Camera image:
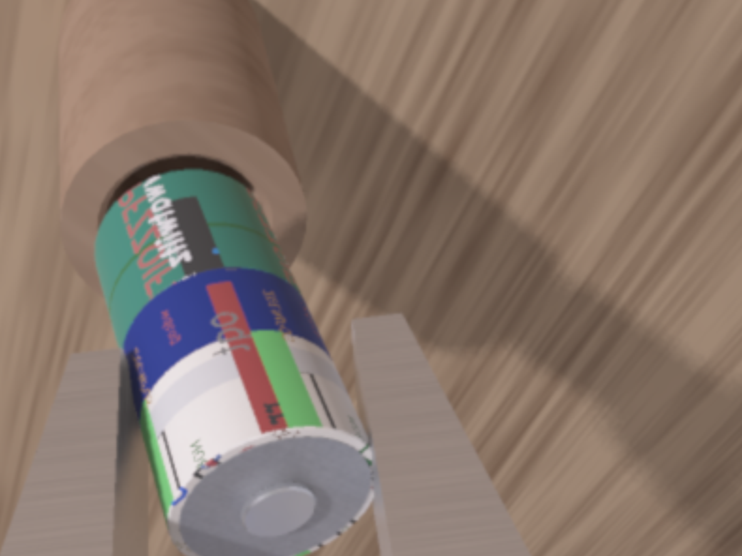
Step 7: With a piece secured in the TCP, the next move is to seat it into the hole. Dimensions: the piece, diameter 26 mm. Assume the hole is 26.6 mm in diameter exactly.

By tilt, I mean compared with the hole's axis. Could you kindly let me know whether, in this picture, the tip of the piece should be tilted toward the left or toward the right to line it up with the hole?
The tip should be tilted toward the right.
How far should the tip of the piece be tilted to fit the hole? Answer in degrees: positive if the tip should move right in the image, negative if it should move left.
+8°
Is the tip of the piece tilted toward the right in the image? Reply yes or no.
no
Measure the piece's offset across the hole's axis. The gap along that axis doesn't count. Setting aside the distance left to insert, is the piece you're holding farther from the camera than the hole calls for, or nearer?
Nearer
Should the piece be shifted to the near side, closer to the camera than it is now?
No
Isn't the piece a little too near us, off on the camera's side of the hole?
Yes
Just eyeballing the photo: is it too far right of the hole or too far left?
It's too far left.
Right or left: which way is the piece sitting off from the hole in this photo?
left
